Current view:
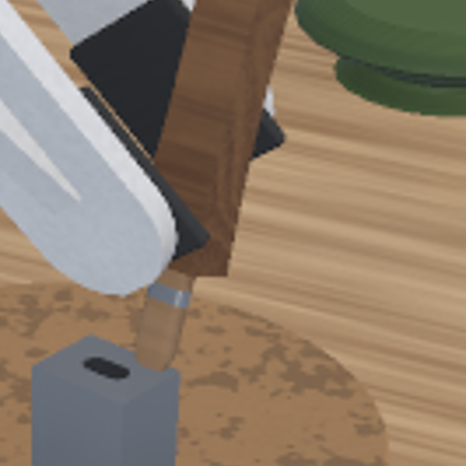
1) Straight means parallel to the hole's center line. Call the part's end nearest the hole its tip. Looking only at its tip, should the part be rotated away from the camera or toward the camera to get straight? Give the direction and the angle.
Away from the camera, 17°
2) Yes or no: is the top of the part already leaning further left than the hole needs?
no
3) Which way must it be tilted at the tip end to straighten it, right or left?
right
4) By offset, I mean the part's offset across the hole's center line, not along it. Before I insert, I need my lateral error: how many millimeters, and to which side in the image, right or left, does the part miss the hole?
3.3 mm, right
